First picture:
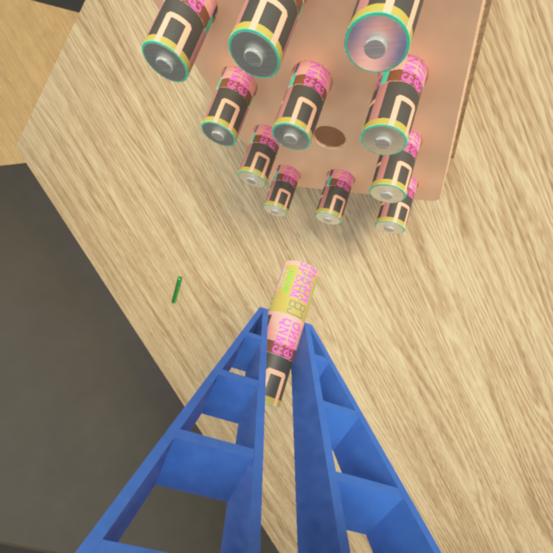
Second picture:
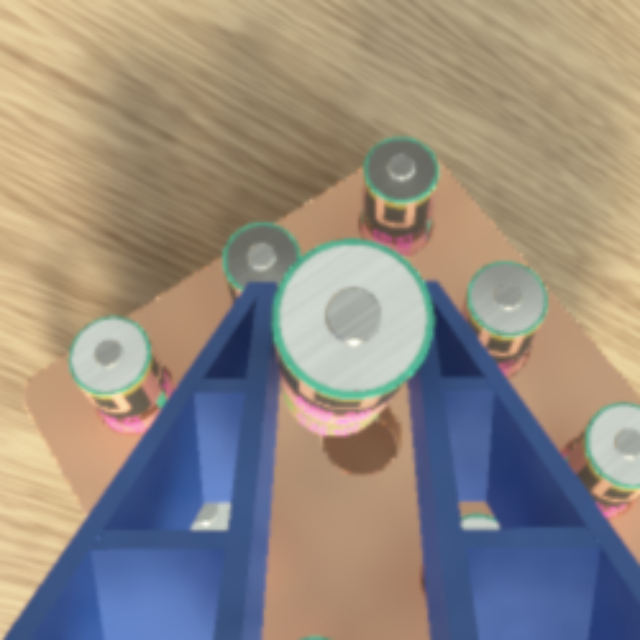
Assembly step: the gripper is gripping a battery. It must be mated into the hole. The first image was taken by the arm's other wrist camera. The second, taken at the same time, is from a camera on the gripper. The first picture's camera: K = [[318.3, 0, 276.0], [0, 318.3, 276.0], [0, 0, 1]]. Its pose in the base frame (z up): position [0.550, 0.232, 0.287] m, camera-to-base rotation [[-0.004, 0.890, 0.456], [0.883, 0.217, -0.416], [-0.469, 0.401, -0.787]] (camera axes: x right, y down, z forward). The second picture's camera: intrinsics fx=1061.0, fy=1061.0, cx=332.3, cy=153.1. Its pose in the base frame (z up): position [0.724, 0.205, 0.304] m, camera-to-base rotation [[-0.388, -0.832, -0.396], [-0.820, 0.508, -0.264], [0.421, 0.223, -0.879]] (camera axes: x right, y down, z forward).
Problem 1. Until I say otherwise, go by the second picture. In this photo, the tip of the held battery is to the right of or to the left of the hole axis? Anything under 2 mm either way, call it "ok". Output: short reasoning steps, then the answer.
Tip at (334, 380), hole at (361, 434)
Gap along the axis ≈ 80.9 mm
Pushed straight in, it lands at (338, 478)
Its miss has a component of 23.5 px to the left
Scale that way ≈ 4.17 px/mm
Offset = 23.5 / 4.17 = 5.6 mm
Answer: Left
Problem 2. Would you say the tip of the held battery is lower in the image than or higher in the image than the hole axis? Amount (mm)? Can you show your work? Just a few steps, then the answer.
Tip at (334, 380), hole at (361, 434)
Gap along the axis ≈ 80.9 mm
Pushed straight in, it lands at (338, 478)
Its miss has a component of 44.1 px toward the bottom of the picture
Scale that way ≈ 4.23 px/mm
Offset = 44.1 / 4.23 = 10.4 mm
Answer: 10.4 mm lower
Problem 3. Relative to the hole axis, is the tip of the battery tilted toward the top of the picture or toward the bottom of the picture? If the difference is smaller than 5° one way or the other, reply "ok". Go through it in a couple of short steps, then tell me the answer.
Tip at (334, 380)
50 mm back along its center line: (347, 336)
If it were straight, that would be at (331, 269)
The difference has a component of 64.8 px toward the bottom of the picture
At about 7.42 px/mm, that's 64.8 / 7.42 = 8.7 mm
Its tail end leans asin(8.7 / 50) = 10° that way, so its tip points toward the top of the picture
Answer: Up
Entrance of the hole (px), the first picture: (329, 138)
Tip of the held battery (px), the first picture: (301, 269)
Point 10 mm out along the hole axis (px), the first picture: (324, 153)
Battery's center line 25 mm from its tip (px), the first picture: (286, 315)
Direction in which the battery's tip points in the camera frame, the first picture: [0.31, -0.88, 0.35]
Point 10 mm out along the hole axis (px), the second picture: (361, 423)
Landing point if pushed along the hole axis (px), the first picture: (345, 132)
